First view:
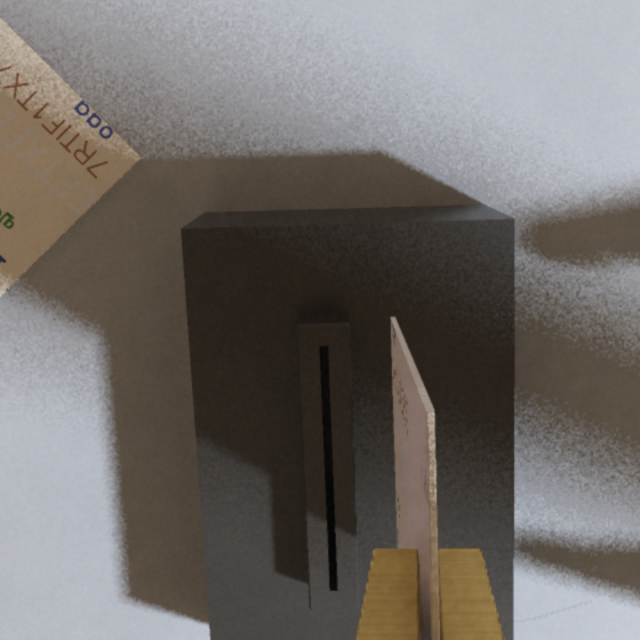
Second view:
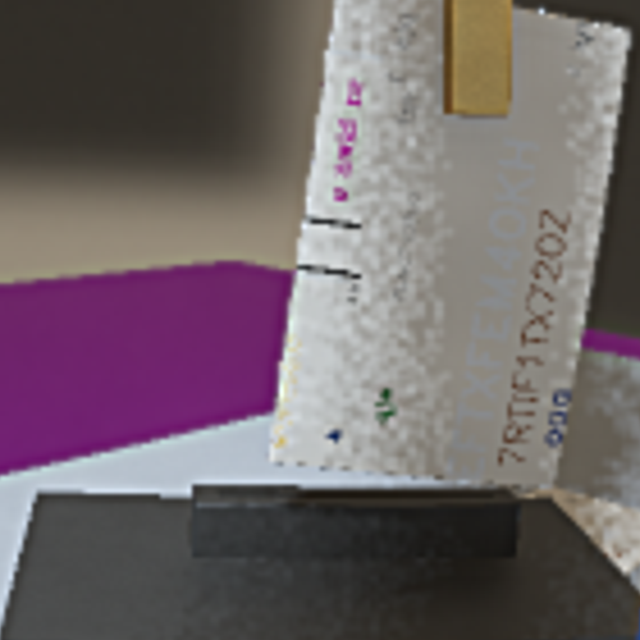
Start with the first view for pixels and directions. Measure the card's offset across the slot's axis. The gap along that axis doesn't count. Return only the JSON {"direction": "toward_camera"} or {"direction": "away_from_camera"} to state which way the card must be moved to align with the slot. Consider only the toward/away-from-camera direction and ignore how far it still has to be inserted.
{"direction": "away_from_camera"}
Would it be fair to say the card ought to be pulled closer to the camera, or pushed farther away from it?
pushed
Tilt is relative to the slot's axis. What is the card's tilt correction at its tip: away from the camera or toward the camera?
The tip needs 5° toward the camera.
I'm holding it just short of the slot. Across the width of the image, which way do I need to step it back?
To the left.
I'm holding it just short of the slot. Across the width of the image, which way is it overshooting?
To the right.
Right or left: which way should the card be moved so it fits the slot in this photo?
left
